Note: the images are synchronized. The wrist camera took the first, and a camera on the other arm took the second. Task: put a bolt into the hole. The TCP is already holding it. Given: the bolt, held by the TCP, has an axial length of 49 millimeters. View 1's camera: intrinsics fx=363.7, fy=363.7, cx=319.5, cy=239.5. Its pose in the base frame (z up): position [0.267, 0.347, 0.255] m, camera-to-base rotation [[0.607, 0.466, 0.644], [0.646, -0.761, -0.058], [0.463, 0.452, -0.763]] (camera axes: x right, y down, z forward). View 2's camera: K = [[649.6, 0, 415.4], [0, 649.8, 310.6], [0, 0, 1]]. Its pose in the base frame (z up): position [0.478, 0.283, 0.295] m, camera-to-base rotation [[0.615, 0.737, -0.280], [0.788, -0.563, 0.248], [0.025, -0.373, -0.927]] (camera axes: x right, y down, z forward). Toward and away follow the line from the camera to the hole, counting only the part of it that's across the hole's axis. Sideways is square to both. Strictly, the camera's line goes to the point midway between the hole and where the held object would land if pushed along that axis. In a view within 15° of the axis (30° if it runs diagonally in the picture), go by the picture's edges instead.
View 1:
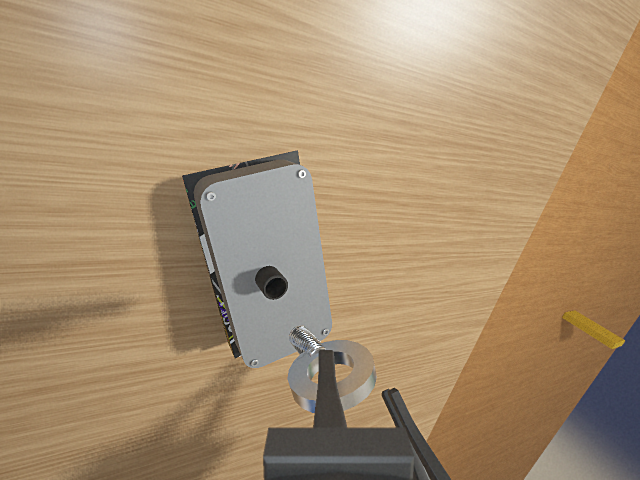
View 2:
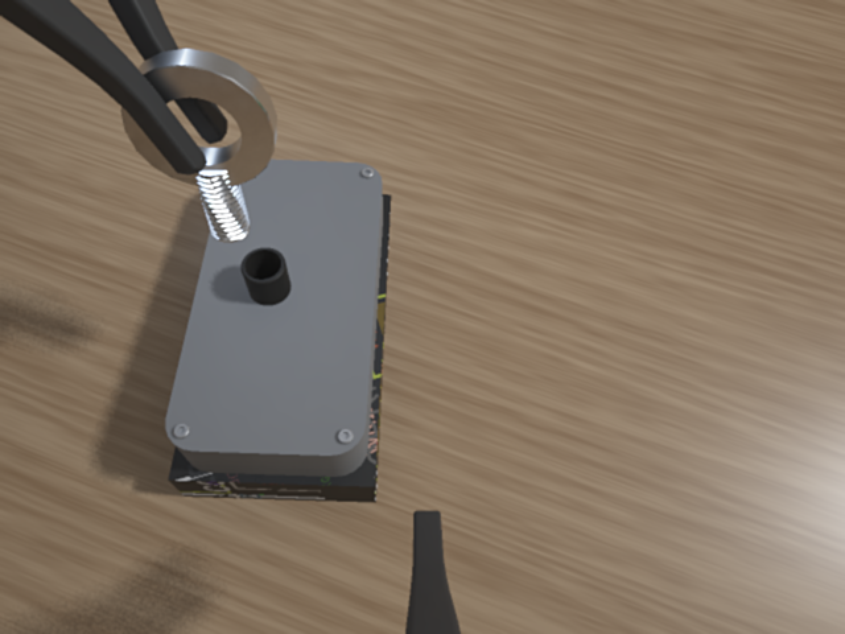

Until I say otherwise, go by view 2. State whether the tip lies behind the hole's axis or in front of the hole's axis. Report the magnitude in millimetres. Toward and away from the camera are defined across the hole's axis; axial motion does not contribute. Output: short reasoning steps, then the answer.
View 2: tip at [231, 229], hole at [263, 264]
View 1: tip at [298, 335], hole at [275, 287]
Let g be the gap along the axis, d the offset away from view 2's camera, and s the offset to the right in view 2
s ≈ -5.3 mm
In view 2 it looks 10.7 mm out along the axis: 0.6 g + 0.8 d + 0.02 s = 10.7
In view 1 it looks 22.8 mm out along the axis: 0.55 g - 0.84 d + 0.01 s = 22.8
Solving: g = 29.0 mm, d = -8.2 mm
So: 8.2 mm in front
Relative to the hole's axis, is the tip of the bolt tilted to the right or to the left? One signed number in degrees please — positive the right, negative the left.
-2
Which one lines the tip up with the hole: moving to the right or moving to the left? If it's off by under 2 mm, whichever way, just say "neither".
right
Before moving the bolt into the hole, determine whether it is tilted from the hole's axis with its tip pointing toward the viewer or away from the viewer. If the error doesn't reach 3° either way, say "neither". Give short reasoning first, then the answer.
If it were straight, the bolt would be seen about 40° from end-on
It's seen about 46° from end-on
Its tail end leans 46 - 40 = 6° away from the viewer, so its tip points toward the viewer
So: toward
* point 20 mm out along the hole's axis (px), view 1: [291, 306]
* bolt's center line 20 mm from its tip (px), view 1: [317, 357]
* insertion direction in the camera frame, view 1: [-0.45, -0.31, 0.84]
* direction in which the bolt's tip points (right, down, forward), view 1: [-0.43, -0.20, 0.88]
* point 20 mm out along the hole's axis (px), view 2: [250, 223]
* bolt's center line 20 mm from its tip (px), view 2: [214, 169]
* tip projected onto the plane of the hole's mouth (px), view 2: [252, 290]
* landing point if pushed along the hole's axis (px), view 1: [276, 304]
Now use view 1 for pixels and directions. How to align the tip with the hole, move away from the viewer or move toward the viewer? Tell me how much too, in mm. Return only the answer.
8.3 mm toward
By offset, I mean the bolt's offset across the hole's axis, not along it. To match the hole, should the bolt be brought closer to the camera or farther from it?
Closer
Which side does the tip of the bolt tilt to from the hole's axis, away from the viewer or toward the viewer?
away
